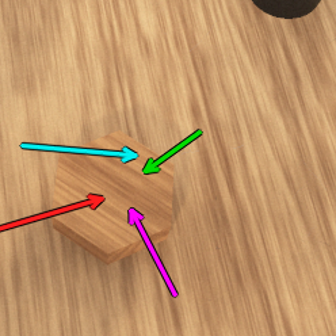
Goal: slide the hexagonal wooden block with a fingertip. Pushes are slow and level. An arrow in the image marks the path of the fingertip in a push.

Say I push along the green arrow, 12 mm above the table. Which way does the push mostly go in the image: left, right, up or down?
left

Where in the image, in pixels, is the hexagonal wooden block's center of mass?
(113, 196)

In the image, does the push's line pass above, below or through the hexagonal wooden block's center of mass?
Through it

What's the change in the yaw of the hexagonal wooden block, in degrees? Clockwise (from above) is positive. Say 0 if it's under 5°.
0
